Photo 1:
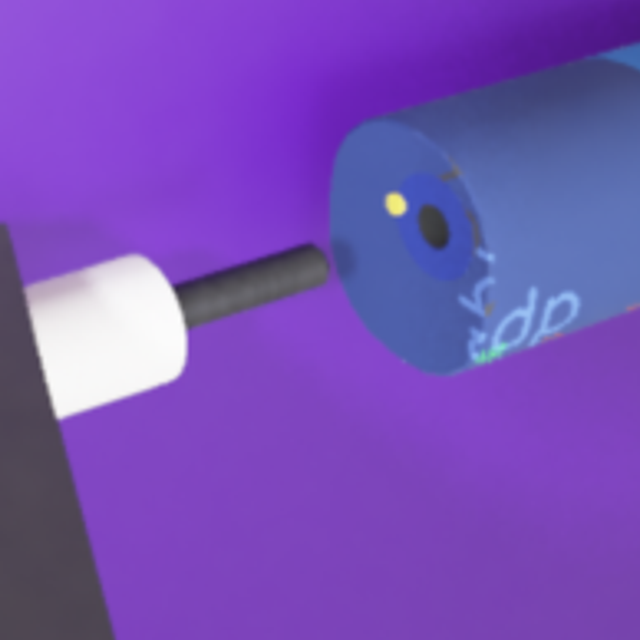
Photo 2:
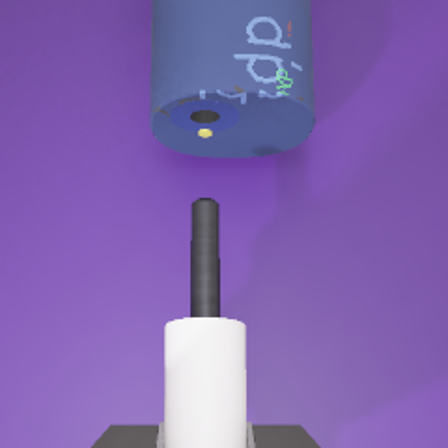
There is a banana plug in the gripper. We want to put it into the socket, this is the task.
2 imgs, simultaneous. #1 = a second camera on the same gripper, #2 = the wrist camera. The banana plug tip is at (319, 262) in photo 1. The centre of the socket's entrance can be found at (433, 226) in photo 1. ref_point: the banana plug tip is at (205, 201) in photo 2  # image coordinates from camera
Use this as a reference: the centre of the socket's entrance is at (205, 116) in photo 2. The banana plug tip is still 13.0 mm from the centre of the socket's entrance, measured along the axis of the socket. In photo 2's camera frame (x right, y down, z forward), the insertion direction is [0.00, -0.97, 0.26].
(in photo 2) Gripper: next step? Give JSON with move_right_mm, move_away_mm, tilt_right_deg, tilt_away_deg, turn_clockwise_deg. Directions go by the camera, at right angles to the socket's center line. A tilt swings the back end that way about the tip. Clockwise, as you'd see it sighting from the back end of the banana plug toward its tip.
{"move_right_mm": 0.0, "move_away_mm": -0.1, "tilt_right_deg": 0, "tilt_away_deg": 0, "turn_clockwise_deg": 0}
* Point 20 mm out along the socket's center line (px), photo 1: (255, 283)
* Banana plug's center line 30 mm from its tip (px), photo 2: (205, 415)
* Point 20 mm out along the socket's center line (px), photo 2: (205, 248)
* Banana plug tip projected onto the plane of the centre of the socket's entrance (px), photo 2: (205, 116)
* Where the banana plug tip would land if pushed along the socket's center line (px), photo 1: (433, 226)
